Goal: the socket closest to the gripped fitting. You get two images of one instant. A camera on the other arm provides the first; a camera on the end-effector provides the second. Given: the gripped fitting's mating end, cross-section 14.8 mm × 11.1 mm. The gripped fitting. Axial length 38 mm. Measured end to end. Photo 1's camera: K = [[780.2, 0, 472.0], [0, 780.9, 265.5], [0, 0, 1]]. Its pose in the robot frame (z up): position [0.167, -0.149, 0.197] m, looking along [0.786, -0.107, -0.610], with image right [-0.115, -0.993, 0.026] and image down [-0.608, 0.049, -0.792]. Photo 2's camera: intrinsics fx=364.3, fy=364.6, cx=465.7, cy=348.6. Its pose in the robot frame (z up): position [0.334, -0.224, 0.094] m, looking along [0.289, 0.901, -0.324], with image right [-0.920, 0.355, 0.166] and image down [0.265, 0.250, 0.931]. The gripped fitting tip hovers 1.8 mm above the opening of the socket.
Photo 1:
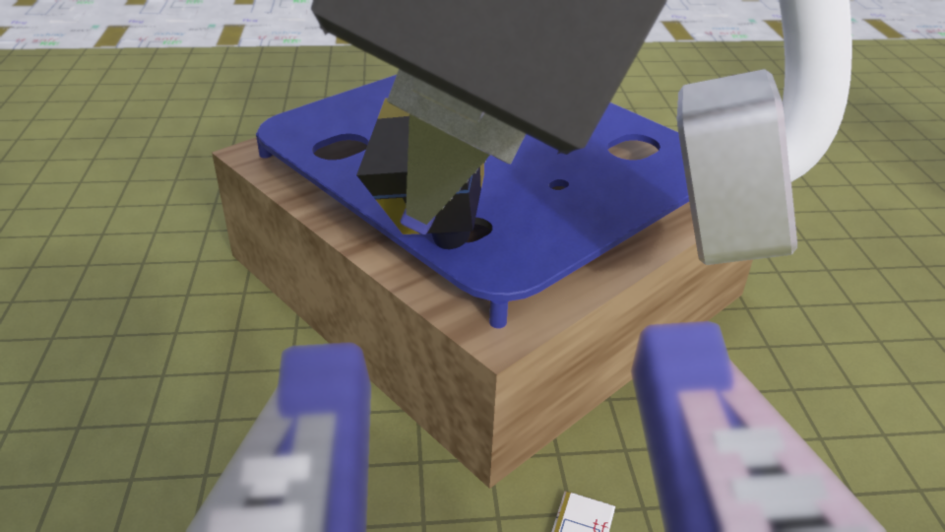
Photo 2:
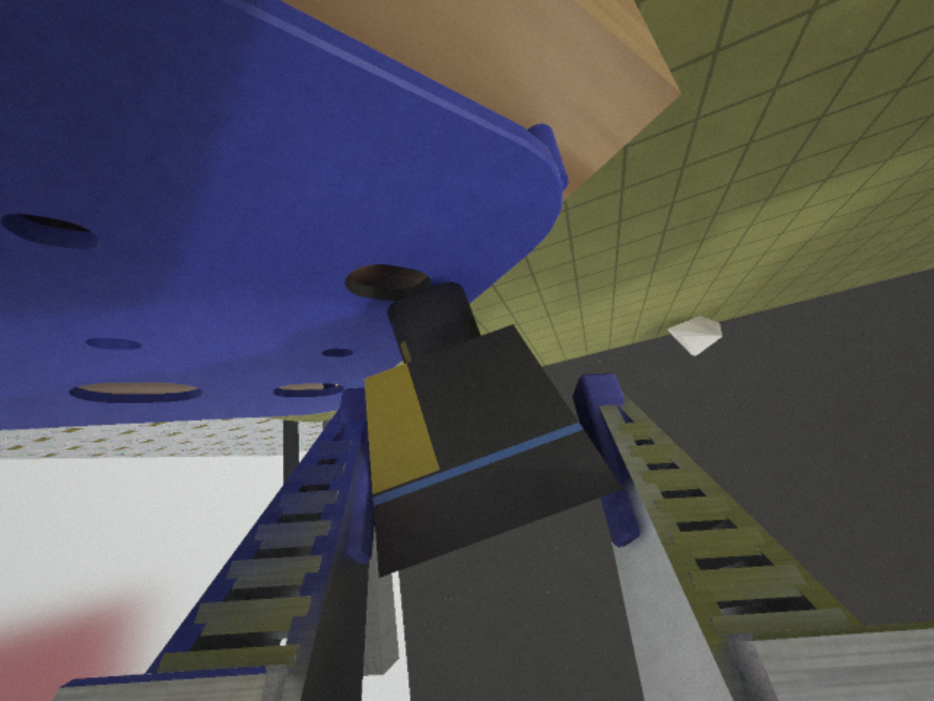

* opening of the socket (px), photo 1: [470, 229]
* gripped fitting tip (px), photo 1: [453, 232]
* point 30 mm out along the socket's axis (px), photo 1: [472, 142]
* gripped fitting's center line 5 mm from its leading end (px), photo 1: [449, 220]
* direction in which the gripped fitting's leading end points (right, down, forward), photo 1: [0.20, 0.69, 0.70]
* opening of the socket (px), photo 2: [389, 284]
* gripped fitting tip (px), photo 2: [424, 298]
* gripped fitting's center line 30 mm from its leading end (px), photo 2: [480, 456]
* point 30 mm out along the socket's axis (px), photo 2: [409, 460]
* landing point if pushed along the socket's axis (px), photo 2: [423, 290]
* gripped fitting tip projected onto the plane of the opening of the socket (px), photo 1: [453, 237]
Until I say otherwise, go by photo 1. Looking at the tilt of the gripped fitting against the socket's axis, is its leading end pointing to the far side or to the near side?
far side
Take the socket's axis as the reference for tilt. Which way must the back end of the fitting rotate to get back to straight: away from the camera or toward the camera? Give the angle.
Away from the camera, 8°
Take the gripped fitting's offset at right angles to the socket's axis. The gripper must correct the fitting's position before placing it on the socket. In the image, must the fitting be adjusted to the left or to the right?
To the right
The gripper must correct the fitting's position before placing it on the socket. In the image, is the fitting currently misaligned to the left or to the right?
To the left
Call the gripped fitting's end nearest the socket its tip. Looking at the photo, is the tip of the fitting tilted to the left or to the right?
To the right.
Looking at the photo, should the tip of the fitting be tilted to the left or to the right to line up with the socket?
To the left.
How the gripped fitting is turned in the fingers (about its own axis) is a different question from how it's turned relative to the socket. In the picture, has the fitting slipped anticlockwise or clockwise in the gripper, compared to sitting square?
anticlockwise
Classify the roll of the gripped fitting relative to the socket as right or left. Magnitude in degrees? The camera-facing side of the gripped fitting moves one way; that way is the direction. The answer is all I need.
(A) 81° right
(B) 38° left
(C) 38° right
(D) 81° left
C
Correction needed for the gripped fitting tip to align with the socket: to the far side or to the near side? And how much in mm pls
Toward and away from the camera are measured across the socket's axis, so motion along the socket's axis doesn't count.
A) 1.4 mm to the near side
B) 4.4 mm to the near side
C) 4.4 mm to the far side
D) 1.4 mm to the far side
C
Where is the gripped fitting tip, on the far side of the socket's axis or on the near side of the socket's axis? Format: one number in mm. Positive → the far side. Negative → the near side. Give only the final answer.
-4.4
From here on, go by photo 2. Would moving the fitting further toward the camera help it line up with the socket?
Yes
